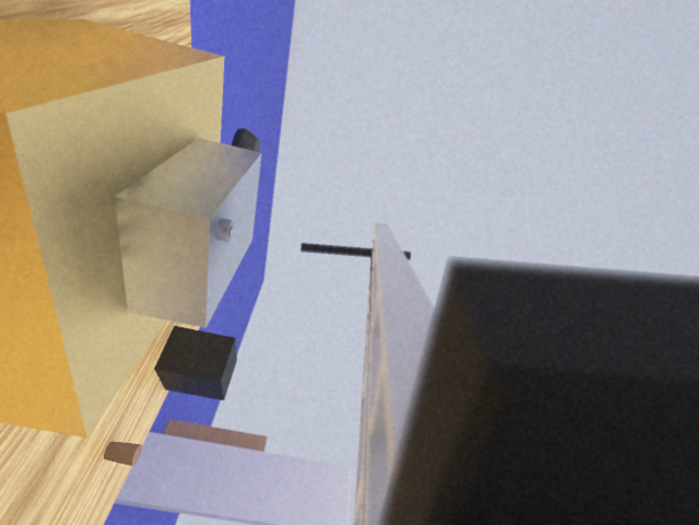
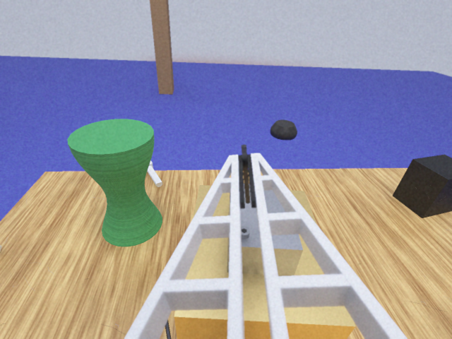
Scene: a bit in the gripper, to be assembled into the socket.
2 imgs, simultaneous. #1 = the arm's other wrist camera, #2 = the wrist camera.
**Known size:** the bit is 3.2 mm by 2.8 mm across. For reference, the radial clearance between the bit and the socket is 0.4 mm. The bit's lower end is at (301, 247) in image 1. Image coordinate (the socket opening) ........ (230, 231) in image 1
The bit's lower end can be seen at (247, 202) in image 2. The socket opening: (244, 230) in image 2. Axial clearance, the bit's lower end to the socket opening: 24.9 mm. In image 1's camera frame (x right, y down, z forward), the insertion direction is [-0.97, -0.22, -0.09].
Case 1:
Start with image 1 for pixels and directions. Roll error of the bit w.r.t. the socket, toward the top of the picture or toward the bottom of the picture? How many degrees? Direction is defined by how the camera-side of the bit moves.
Can't tell exactly from this view: somewhere between 48 degrees up and 8 degrees down. A closer look or another angle would help.
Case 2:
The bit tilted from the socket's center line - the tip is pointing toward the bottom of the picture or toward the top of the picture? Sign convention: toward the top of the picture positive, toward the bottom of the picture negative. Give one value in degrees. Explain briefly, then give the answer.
Tip at (301, 247)
30 mm back along its center line: (385, 254)
If it were straight, that would be at (383, 265)
The difference has a component of 11.7 px toward the top of the picture
At about 2.81 px/mm, that's 11.7 / 2.81 = 4.2 mm
Its back end leans asin(4.2 / 30) = 8° that way, so its tip points toward the bottom of the picture
Answer: -8
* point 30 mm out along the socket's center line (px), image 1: (315, 250)
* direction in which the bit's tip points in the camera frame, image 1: [-1.00, -0.08, -0.02]
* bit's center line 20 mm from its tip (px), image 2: (245, 175)
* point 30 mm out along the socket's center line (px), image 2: (248, 195)
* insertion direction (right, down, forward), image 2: [-0.05, 0.83, 0.56]
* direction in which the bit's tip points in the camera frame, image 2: [0.10, 0.84, 0.54]
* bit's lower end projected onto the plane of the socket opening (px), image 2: (244, 230)
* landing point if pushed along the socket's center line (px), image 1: (230, 231)
